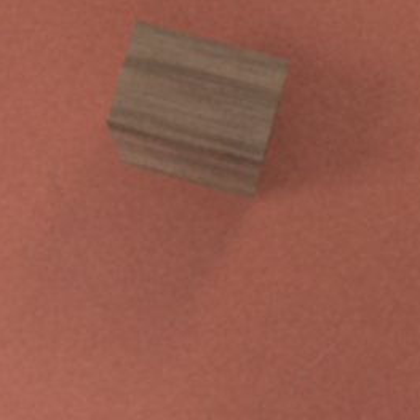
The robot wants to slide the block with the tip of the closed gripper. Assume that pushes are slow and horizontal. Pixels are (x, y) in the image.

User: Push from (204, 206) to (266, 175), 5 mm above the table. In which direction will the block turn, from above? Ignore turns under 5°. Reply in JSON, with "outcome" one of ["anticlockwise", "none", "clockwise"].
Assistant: {"outcome": "anticlockwise"}
